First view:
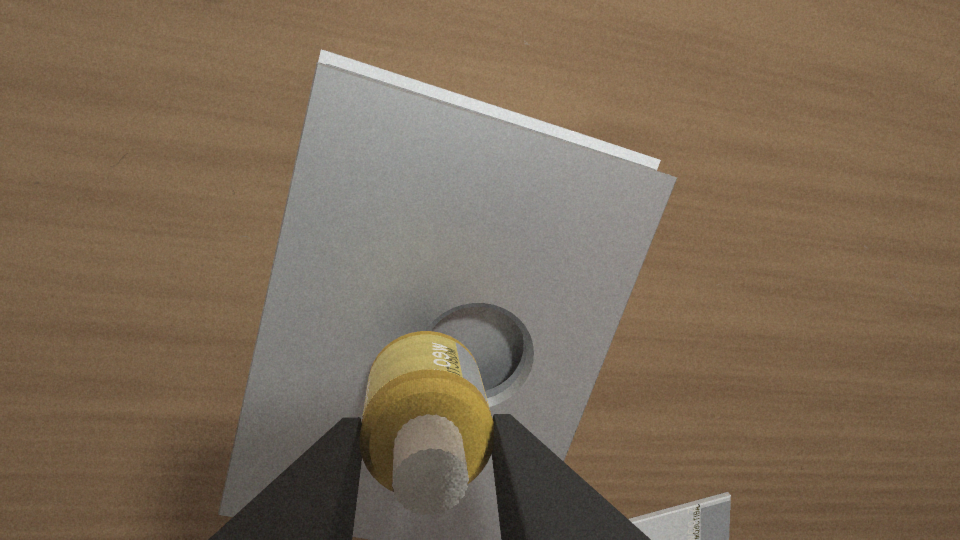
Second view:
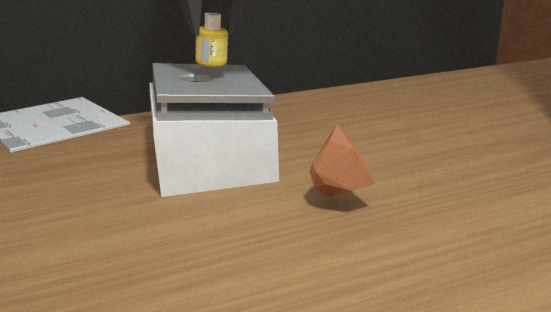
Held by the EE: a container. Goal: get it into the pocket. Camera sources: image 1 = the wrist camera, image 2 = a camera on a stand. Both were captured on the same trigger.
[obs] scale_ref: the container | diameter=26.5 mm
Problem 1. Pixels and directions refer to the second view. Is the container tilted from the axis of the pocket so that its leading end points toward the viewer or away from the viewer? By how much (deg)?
Away, 4°

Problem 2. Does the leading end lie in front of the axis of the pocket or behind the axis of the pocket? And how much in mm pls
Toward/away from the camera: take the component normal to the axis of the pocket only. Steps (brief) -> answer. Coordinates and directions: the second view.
The second view: leading end at (211, 63), pocket at (195, 77)
The first view: leading end at (424, 379), pocket at (476, 357)
Let g be the gap along the axis, d the offset away from the second view's camera, and s the offset to the right in the second view
s ≈ 12.8 mm
In the second view it looks 12.9 mm out along the axis: 0.98 g + 0.21 d = 12.9
In the first view it looks 2.6 mm out along the axis: 0.45 g + 0.73 d - 0.5 s = 2.6
Solving: g = 12.1 mm, d = 4.9 mm
Answer: Behind, 4.9 mm
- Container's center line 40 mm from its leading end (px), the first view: (430, 477)
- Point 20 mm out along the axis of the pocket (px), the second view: (196, 54)
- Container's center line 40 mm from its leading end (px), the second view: (212, 16)
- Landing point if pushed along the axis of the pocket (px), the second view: (210, 77)
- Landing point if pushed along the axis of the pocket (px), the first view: (424, 357)

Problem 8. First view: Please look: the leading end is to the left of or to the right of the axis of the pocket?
Left

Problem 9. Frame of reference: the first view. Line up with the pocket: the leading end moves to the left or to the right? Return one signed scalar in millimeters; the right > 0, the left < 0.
13.5
